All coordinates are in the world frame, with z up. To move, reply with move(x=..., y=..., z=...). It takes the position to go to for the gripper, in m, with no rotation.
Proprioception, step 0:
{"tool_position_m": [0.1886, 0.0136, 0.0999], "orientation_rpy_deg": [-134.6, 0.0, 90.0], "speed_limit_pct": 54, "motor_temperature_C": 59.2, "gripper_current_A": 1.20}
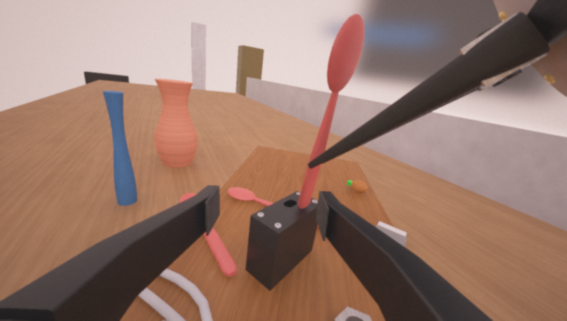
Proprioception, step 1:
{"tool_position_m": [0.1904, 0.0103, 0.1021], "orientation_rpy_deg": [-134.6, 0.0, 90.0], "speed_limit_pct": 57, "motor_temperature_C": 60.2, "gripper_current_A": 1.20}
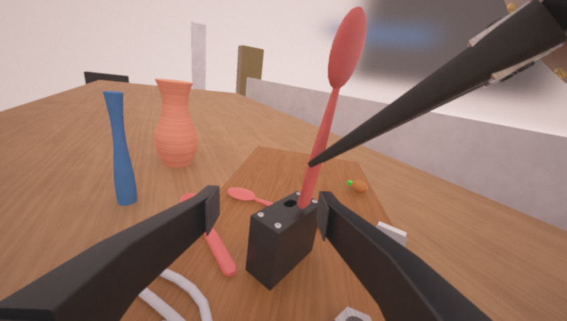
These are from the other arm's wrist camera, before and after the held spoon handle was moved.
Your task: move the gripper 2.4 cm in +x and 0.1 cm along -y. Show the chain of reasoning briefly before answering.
Now at [0.1904, 0.0103, 0.1021]
Move by [0.0240, -0.0010, 0.0000]
x: 0.1904 + 0.0240 = 0.2144
y: 0.0103 - 0.0010 = 0.0093
z: 0.1021 + 0.0000 = 0.1021
So: move(x=0.2144, y=0.0093, z=0.1021)
